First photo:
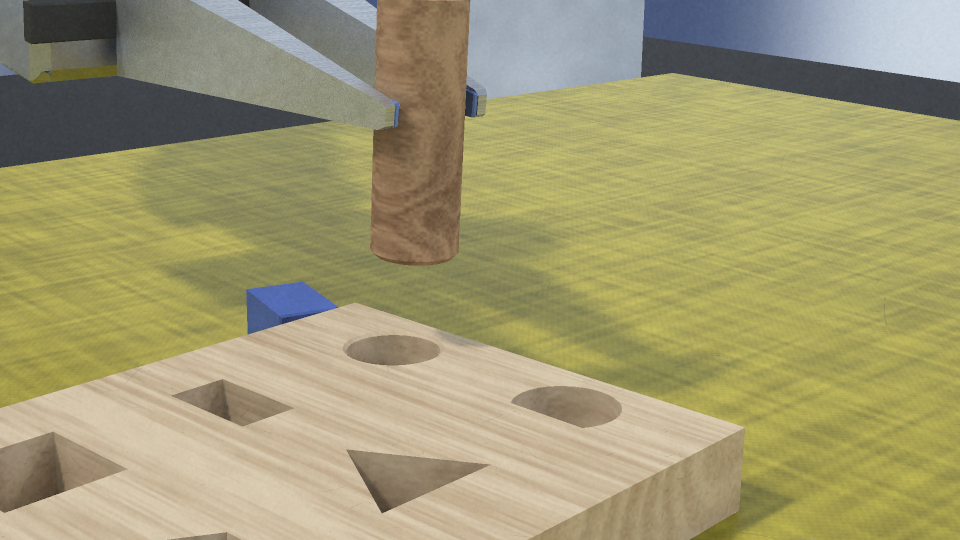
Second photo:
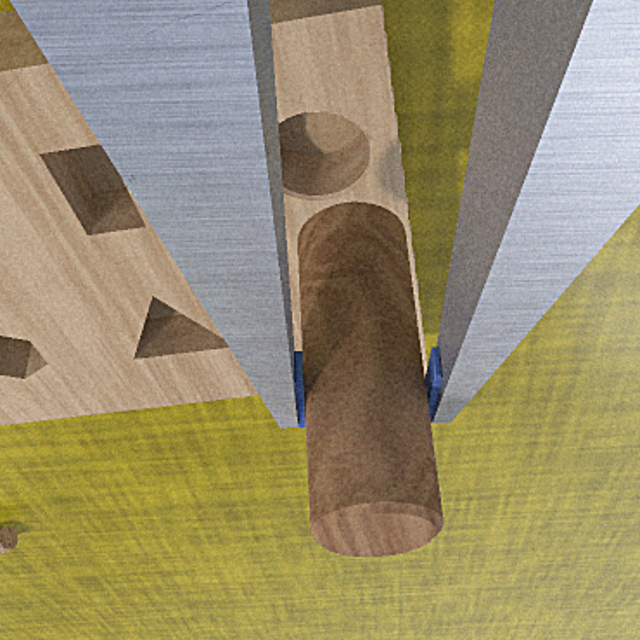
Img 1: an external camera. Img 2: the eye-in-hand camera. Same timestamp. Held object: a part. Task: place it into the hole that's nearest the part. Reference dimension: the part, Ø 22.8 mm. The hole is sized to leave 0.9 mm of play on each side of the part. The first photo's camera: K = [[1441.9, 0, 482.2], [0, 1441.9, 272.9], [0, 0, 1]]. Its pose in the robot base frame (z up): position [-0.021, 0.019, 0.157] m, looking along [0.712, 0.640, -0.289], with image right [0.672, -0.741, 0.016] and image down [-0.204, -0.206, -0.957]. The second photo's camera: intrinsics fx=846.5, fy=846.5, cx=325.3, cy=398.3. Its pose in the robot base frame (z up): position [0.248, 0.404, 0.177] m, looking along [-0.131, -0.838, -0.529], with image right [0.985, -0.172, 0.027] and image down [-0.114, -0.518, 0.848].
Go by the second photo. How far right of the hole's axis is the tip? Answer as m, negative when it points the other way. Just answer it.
0.007
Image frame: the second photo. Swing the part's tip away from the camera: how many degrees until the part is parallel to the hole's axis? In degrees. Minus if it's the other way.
1
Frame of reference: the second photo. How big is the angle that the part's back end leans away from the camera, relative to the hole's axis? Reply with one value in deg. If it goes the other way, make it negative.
1
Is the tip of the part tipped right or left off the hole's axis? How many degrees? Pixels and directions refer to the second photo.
left, 1°
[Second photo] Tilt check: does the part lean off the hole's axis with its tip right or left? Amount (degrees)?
left, 1°
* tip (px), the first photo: (414, 254)
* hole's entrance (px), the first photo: (393, 347)
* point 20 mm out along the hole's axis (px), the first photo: (393, 273)
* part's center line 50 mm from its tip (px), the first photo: (421, 60)
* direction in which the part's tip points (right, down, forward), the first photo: [-0.05, 0.96, 0.29]
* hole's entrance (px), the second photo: (316, 158)
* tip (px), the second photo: (351, 235)
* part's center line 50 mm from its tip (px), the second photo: (369, 445)
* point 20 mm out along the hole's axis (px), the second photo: (318, 223)
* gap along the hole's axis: 0.024 m
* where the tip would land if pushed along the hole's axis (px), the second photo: (346, 156)
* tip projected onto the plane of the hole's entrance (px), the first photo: (413, 342)
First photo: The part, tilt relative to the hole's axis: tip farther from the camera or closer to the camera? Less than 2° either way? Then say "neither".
neither
